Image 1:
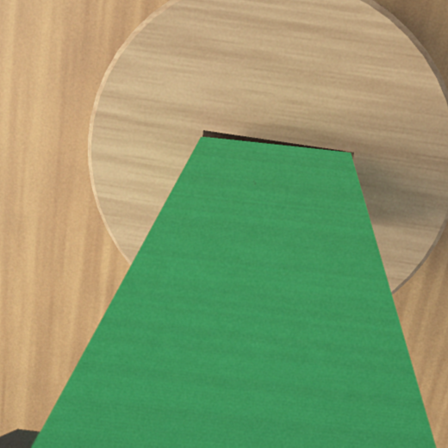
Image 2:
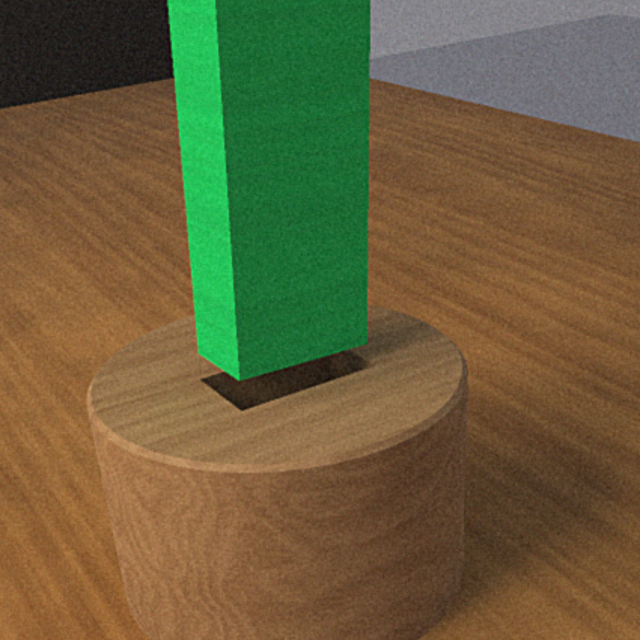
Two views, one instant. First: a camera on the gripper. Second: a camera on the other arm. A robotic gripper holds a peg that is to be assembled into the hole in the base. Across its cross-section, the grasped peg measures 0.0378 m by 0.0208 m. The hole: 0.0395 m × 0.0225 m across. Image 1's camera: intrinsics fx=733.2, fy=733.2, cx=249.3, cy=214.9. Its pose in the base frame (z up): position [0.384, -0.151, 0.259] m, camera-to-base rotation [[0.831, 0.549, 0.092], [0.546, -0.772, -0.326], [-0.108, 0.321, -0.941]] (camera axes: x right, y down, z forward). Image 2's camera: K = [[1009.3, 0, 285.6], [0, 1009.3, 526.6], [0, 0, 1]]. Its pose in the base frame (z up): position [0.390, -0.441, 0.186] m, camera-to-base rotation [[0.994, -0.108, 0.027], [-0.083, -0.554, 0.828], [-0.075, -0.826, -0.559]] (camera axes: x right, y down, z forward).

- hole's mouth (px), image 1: (272, 182)
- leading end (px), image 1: (271, 184)
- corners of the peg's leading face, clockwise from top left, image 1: (200, 136), (350, 152), (339, 230), (194, 214)
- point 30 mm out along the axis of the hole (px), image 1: (261, 219)
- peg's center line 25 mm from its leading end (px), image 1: (267, 216)
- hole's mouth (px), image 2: (287, 372)
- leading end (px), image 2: (283, 348)
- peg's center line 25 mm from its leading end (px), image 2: (279, 251)
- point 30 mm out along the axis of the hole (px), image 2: (278, 258)
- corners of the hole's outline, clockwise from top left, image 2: (199, 379), (328, 338), (375, 365), (241, 411)
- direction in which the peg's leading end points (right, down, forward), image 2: [0.03, 0.84, 0.54]
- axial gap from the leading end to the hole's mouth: 6 mm
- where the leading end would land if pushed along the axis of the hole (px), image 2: (284, 370)
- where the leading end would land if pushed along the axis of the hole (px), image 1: (273, 177)
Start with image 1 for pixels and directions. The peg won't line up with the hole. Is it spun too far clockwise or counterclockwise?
It's spun 2° too far counterclockwise.
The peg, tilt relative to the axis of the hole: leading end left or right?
left
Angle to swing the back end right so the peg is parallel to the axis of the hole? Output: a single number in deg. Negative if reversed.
-3
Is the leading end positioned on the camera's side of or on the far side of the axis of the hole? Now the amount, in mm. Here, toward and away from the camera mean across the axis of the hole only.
camera's side, 1 mm
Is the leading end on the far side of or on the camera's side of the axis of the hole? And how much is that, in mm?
camera's side, 1 mm
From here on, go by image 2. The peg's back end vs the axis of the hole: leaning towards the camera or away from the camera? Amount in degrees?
away, 1°
